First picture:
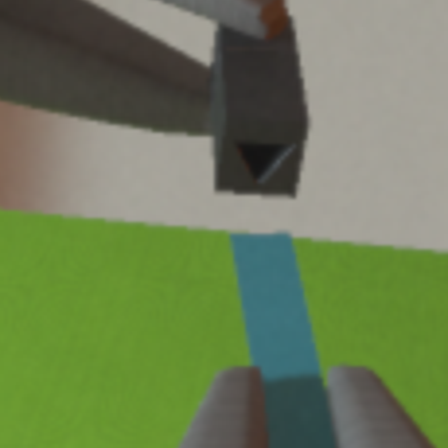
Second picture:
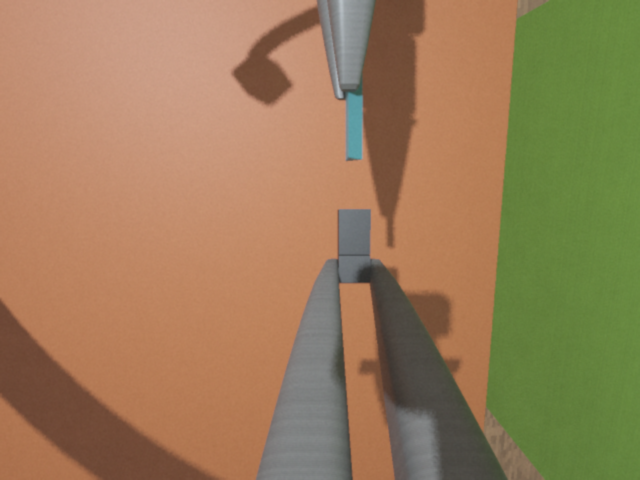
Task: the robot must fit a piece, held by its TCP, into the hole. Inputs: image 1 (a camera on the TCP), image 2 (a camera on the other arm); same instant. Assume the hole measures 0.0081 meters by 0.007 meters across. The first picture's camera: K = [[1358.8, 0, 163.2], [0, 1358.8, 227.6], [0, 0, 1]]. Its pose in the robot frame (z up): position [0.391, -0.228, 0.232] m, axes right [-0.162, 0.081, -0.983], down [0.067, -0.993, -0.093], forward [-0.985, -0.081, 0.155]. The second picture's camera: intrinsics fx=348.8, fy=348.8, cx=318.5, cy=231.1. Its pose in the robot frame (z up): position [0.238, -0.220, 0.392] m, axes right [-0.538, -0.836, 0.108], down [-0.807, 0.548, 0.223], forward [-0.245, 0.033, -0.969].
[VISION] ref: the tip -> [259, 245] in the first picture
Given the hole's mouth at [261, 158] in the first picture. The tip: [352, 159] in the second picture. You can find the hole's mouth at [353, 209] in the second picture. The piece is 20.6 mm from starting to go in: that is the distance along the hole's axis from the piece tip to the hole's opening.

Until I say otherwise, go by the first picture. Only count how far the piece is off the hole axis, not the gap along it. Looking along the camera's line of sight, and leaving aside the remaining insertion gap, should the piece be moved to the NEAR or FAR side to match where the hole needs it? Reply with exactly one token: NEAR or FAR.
FAR
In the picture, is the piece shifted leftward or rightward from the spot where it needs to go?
It's shifted leftward.
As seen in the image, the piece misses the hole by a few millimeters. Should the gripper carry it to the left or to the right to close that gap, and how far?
To the right, 1.5 mm
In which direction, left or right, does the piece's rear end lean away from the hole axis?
Right
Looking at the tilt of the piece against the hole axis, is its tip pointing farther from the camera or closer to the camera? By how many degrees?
0.9° closer
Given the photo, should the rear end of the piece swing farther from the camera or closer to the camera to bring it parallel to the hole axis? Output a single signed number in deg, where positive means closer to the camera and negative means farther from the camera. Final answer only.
0.9
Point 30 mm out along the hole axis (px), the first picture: [276, 299]
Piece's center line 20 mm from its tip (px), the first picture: [279, 354]
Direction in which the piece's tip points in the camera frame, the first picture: [-0.07, -0.62, 0.78]
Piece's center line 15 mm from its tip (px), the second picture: [352, 123]
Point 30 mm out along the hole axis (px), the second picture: [353, 137]
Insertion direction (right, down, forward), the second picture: [0.00, 1.00, 0.04]
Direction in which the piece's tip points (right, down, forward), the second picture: [0.00, 1.00, -0.02]
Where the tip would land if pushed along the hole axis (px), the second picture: [351, 209]
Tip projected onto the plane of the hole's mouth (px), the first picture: [250, 152]
